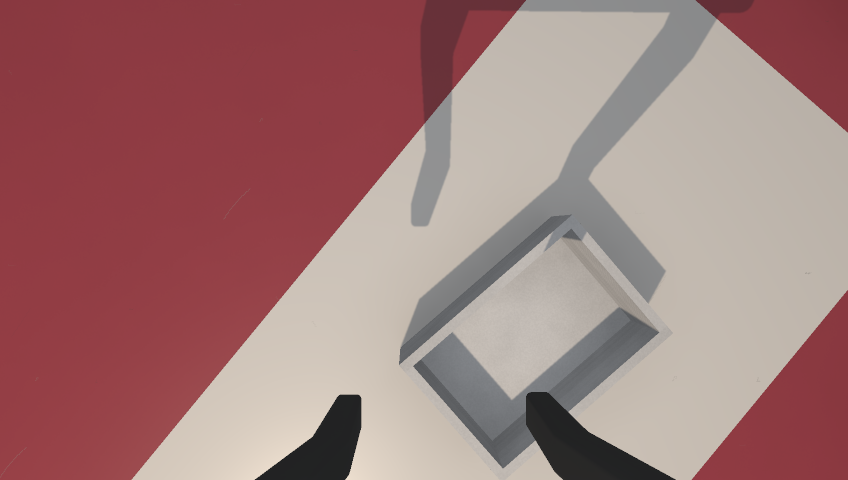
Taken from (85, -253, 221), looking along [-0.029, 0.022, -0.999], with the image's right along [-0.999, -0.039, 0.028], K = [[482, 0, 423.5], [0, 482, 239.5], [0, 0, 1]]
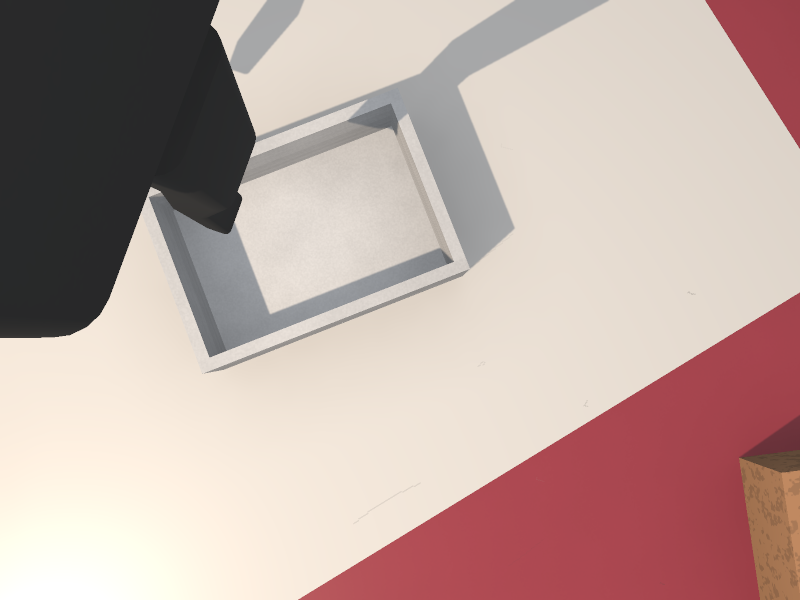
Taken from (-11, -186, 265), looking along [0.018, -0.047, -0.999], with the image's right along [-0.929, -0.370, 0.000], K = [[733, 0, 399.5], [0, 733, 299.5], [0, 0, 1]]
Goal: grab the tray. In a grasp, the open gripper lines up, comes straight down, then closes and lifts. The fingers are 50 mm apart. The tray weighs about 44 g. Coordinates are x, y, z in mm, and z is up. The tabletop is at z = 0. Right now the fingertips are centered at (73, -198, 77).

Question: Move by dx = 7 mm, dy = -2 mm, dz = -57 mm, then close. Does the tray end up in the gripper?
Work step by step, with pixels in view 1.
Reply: Open fingertips: (359, 355) and (478, 354)
Their height above the table: 20 mm
Way in: clear.
The fingers overlap it by 9 mm from their tips.
Width at the pads: 12 mm
Once gripped, the pads press on it about 20° from head-on.
Weight: about 44 g
Center of mass: (526, 338), 50 mm horizontally from the middle of where it's gripped
The pads can hold that.
Answer: Yes.
